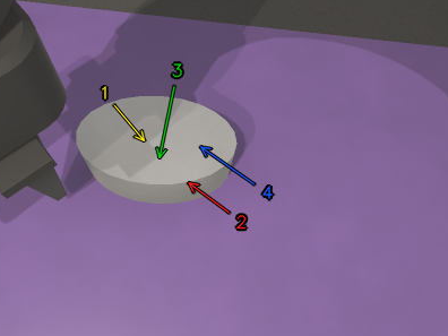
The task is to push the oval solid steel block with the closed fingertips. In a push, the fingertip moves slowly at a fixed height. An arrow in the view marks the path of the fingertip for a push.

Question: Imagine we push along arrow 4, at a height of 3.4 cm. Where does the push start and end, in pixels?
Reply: From (254, 184) to (201, 147)

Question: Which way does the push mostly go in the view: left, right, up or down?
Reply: left

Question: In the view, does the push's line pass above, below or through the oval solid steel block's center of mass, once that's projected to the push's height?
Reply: Above it

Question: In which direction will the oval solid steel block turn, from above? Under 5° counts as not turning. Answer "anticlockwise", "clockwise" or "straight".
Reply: anticlockwise
